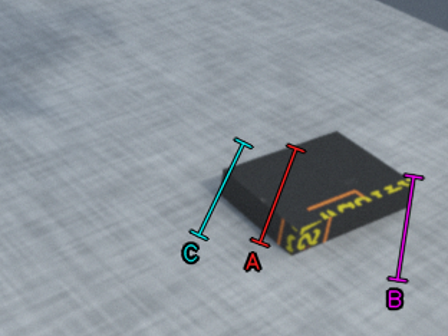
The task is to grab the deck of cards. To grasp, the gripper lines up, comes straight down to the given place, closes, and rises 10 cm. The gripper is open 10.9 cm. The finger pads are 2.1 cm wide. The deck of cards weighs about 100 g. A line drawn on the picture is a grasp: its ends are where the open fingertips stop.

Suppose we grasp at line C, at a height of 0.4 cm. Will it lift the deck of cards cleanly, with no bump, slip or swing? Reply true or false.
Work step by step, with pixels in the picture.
Open fingertips: [198, 235] and [243, 143]
Way in: clear.
The fingers overlap it by 1.5 cm from their tips.
They meet a corner or a slope.
That's too steep for friction to hold.
Answer: false
